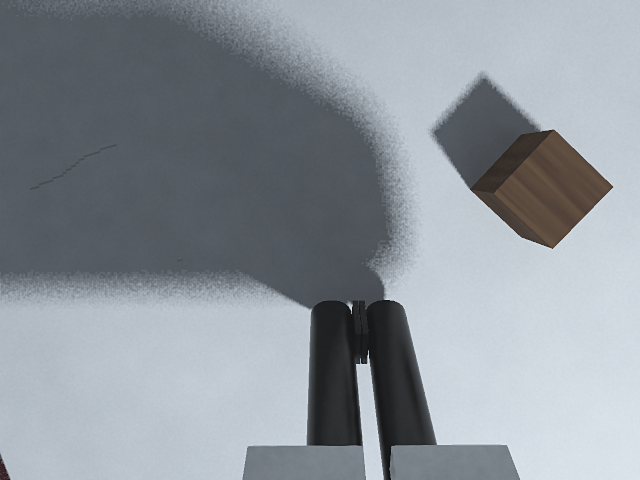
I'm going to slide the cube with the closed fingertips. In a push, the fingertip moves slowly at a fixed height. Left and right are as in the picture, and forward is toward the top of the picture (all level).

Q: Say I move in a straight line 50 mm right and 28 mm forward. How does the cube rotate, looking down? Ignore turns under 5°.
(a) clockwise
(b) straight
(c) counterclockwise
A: c
